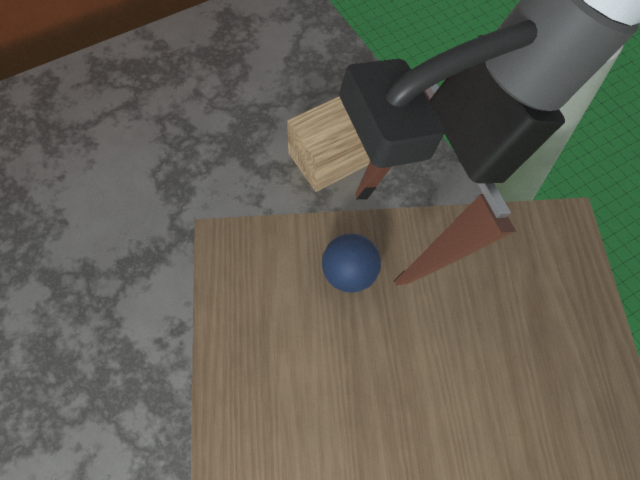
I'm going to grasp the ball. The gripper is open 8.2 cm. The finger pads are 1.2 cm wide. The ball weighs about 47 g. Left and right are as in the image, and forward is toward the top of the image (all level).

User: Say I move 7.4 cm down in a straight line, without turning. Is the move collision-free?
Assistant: No
